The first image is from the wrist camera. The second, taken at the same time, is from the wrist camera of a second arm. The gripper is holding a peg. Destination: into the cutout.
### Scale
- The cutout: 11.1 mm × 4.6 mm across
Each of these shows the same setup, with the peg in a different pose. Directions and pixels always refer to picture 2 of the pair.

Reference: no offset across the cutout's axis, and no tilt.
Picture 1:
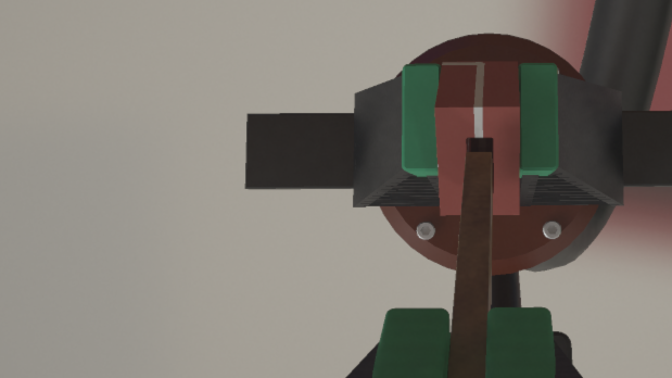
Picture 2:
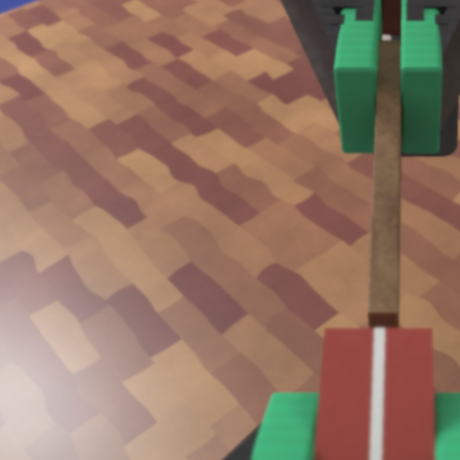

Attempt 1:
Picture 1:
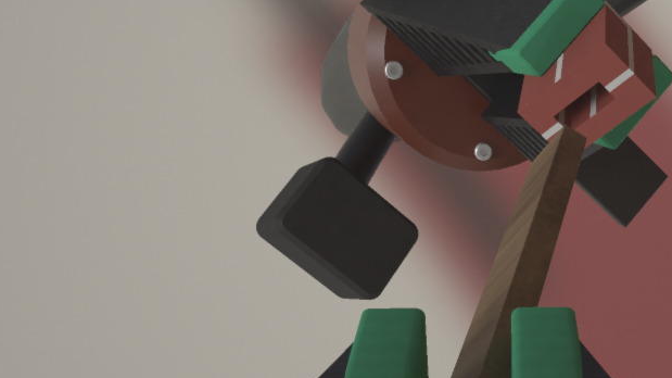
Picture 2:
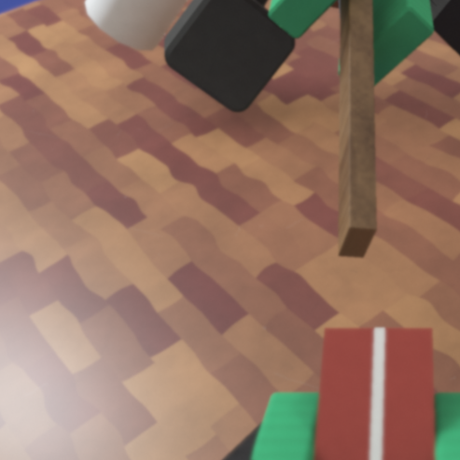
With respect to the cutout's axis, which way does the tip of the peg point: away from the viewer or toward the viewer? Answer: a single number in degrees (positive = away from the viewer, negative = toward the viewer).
9

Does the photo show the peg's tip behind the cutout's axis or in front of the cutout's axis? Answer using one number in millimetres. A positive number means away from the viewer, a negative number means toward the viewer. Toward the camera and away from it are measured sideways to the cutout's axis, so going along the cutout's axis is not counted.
-0.4
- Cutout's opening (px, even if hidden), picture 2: (383, 360)
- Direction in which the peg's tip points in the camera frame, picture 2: [0.04, 0.90, -0.43]

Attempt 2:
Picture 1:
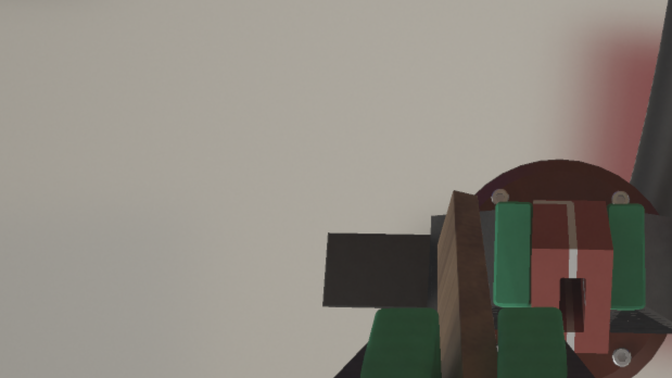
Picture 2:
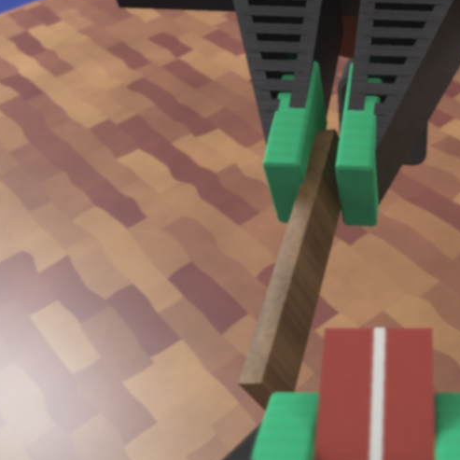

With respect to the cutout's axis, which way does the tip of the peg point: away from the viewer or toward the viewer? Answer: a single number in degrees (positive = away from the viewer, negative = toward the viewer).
-2

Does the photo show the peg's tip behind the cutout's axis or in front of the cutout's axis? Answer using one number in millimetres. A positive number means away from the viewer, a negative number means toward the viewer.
19.0
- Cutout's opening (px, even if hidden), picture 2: (383, 360)
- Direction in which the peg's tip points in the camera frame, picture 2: [-0.13, 0.78, -0.61]

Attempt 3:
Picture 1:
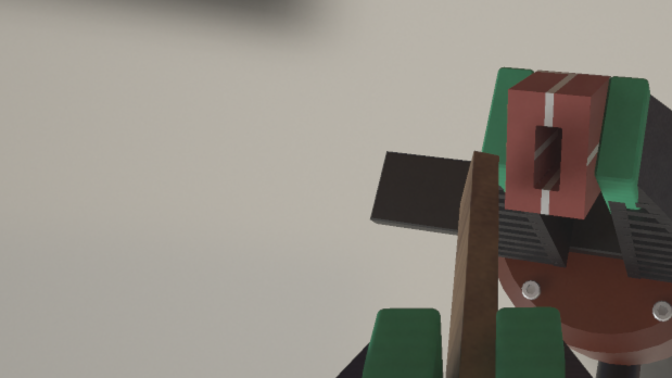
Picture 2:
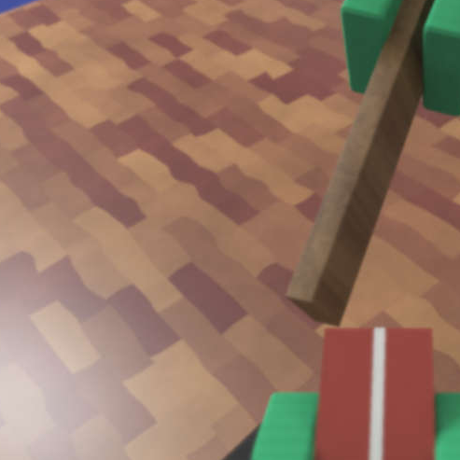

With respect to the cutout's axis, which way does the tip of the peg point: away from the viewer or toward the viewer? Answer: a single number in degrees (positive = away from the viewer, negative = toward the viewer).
15

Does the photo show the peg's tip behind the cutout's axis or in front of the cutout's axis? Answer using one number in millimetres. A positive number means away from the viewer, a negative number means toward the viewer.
-2.2
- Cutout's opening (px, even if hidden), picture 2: (383, 360)
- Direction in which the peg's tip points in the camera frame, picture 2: [-0.30, 0.89, -0.35]

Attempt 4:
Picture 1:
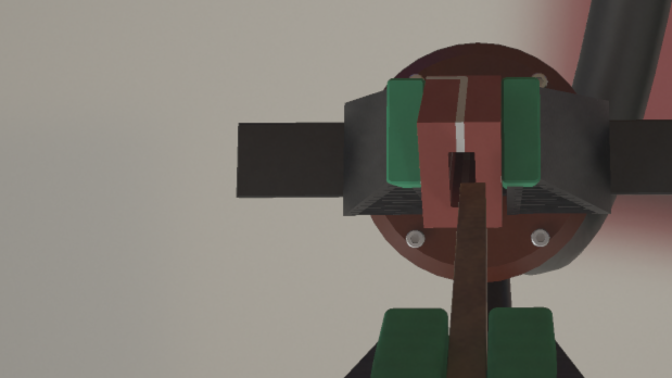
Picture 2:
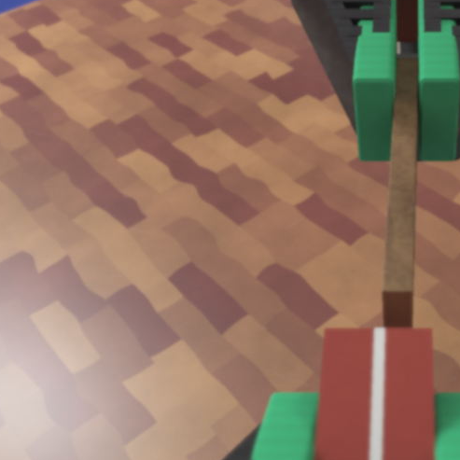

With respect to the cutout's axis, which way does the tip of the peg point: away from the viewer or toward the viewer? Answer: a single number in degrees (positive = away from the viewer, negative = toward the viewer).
-8

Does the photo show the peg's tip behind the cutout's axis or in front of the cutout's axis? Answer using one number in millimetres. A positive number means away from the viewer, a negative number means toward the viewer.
-2.9
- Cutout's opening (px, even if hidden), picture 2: (383, 360)
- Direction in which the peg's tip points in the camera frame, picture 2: [-0.02, 0.73, -0.68]
